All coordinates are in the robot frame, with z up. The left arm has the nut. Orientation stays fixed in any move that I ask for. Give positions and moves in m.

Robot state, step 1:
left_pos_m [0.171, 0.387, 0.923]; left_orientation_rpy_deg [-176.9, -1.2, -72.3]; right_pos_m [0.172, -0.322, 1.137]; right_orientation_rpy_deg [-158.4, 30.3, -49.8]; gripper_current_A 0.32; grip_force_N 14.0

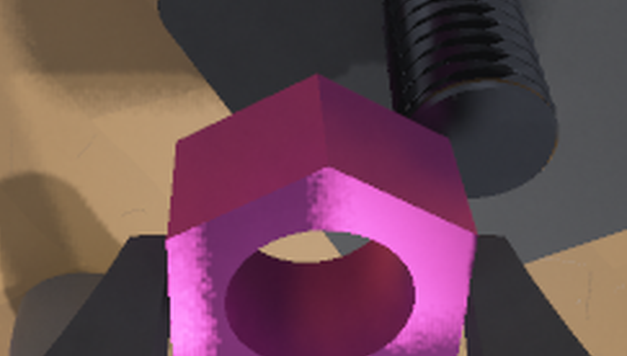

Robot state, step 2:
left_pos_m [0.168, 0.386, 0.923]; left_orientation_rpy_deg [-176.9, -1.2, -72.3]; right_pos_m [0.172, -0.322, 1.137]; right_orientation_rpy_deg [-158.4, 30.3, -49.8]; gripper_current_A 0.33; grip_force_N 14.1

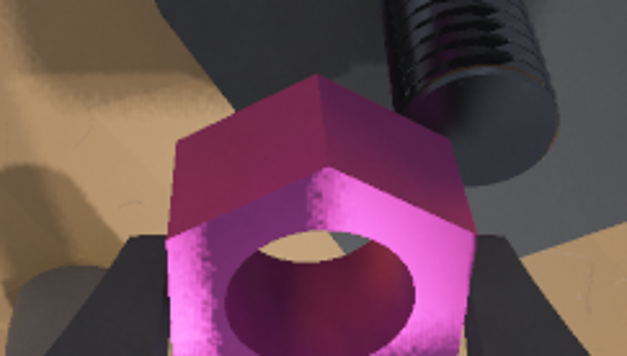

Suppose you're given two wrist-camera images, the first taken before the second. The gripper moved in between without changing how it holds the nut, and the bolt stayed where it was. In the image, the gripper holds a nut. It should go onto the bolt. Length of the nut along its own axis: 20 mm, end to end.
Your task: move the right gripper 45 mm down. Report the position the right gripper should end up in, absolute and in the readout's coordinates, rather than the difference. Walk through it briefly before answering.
Now at [0.172, -0.322, 1.137]
Move by [0.000, 0.000, -0.045]
x: 0.172 + 0.000 = 0.172
y: -0.322 + 0.000 = -0.322
z: 1.137 - 0.045 = 1.092
=> [0.172, -0.322, 1.092]
